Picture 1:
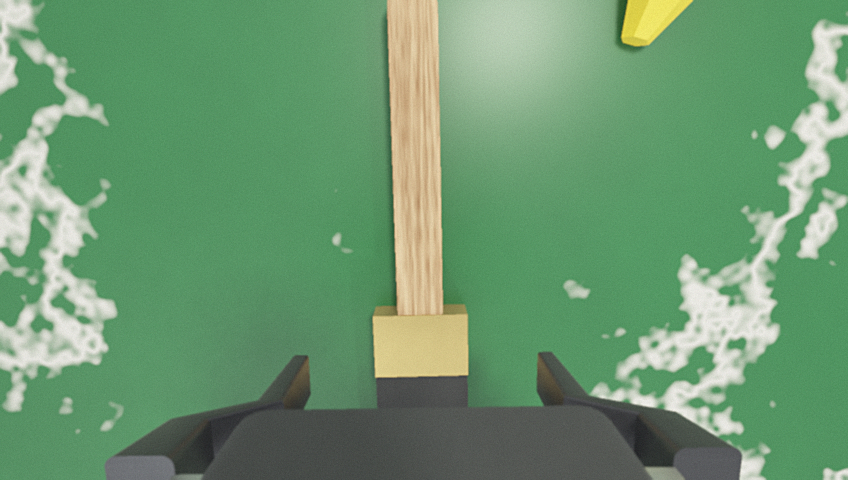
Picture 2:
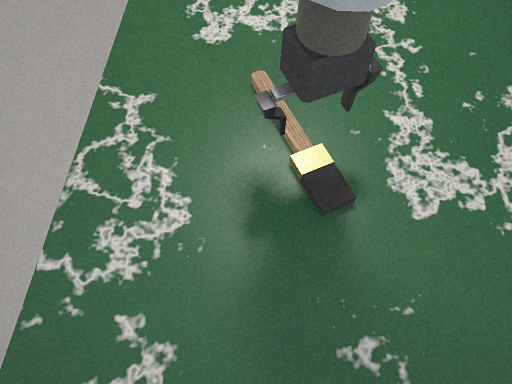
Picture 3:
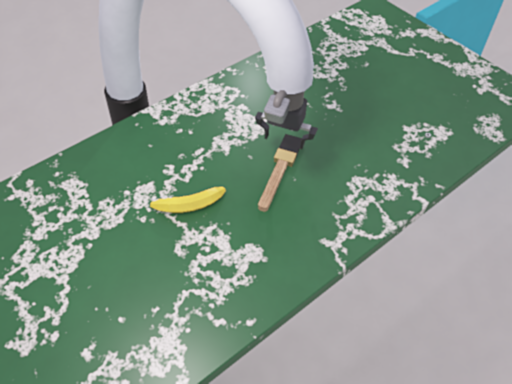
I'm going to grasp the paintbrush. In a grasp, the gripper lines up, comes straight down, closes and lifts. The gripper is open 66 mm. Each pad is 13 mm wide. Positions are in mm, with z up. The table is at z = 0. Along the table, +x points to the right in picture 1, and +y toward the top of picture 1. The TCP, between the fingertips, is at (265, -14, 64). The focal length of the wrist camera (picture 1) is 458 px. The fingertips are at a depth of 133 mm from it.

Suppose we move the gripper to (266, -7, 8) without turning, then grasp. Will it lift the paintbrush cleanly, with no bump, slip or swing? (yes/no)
yes

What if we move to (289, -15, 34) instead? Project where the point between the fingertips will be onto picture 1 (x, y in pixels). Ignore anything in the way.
(491, 335)

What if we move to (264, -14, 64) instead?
(422, 374)

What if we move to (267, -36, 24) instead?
(428, 378)

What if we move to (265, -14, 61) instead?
(423, 370)
